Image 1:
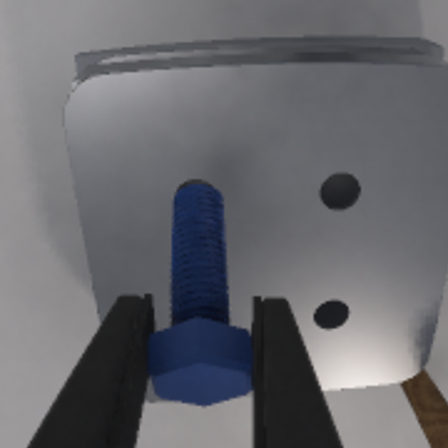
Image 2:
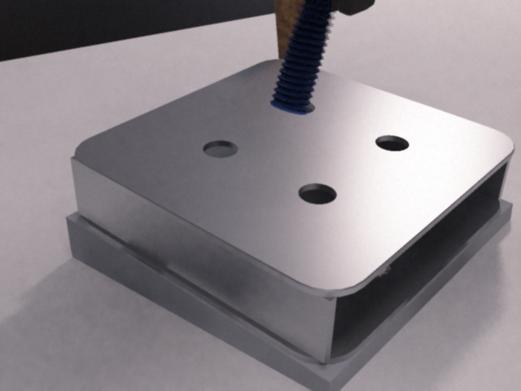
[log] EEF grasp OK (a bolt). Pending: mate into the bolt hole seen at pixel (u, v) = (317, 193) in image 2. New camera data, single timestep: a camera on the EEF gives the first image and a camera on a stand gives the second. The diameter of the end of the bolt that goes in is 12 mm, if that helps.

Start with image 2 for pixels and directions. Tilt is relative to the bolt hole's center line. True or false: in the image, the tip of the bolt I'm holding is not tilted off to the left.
False
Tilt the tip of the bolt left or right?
Right
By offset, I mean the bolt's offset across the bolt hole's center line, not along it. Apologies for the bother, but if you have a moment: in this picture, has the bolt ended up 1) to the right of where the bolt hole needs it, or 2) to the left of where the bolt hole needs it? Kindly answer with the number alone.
2
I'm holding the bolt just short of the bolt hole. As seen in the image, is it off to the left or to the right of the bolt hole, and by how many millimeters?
To the left, 10.9 mm
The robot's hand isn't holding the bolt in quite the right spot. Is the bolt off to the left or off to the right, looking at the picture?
It's off to the left.
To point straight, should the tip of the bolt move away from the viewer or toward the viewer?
away
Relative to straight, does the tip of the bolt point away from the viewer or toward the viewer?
toward
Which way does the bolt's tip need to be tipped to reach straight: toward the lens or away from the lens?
Away from the lens, by 16°.
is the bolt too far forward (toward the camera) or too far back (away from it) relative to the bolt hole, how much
too far forward, 12.6 mm
